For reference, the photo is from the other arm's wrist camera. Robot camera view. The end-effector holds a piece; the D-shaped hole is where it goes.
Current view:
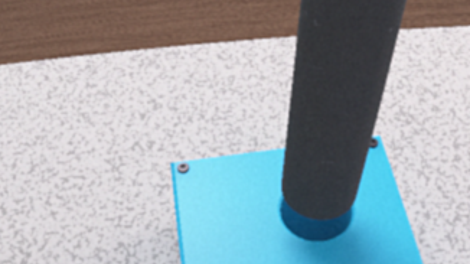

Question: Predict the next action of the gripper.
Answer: Swing the piece's top 2.6° to the left, pivoting on its tip. Twist it 22.7° anticlockwise, as seen from its top. Move the piece 2 mm away from the viewer. Then slide it straight in.

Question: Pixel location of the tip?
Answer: (319, 187)

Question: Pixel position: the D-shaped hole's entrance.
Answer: (316, 209)

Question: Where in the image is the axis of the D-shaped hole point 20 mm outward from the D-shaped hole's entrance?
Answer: (319, 180)

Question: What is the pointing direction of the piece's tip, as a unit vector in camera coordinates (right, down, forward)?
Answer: [-0.07, 0.63, 0.77]

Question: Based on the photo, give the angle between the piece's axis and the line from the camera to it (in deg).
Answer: 36.0°

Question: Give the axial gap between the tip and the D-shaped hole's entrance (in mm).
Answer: 19 mm

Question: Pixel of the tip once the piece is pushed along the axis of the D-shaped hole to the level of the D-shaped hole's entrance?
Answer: (316, 213)

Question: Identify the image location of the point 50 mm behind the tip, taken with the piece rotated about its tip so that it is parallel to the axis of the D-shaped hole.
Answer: (328, 100)
